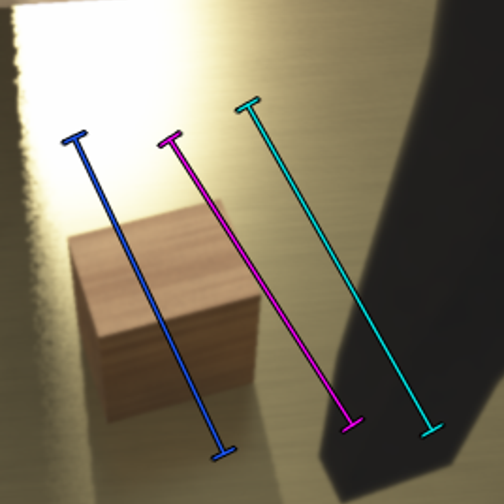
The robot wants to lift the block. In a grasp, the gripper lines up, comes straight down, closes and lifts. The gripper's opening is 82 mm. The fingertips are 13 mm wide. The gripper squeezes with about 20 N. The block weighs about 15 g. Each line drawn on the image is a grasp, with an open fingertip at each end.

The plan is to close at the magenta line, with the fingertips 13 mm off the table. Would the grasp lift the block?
No
